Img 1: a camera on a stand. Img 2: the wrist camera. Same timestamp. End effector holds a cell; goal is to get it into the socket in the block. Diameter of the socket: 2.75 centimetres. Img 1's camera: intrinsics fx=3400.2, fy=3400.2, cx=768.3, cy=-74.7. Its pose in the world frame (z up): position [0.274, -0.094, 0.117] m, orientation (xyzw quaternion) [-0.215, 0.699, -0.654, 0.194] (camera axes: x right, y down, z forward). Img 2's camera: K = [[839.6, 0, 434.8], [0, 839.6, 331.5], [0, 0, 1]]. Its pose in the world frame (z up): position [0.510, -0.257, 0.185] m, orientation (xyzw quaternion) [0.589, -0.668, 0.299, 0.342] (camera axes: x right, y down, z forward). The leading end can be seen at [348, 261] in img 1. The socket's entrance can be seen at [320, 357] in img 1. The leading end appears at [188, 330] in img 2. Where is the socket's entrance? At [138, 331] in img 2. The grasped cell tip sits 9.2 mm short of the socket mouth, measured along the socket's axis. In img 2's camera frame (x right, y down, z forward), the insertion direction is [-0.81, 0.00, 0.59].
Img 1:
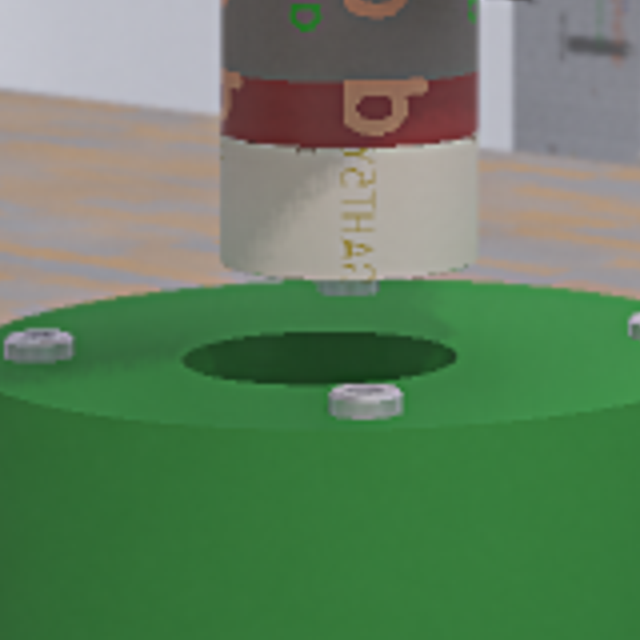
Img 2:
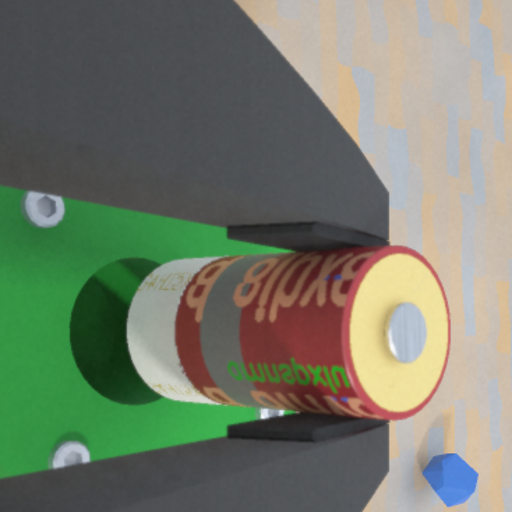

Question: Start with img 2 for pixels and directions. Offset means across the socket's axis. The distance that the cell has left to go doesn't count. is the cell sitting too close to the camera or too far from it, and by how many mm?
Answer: too far from the camera, 4.0 mm

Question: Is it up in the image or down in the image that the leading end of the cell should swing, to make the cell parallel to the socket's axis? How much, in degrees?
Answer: 0 degrees

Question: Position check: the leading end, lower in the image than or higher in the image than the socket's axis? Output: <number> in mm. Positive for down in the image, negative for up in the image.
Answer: -0.3

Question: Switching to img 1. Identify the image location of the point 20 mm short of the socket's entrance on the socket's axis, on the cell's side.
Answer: [320, 159]

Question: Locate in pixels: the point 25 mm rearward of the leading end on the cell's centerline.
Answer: [350, 15]

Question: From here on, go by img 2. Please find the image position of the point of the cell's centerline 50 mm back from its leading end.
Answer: [402, 332]

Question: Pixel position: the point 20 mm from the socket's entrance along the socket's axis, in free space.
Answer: [208, 331]

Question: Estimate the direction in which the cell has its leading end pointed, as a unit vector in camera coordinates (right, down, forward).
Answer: [-0.81, -0.01, 0.59]

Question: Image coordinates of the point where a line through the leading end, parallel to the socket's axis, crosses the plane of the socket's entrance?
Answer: [157, 330]

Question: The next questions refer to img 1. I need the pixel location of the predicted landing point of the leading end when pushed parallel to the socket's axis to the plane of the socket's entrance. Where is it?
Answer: [348, 351]

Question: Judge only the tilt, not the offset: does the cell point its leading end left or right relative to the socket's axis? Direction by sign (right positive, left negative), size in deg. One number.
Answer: 0
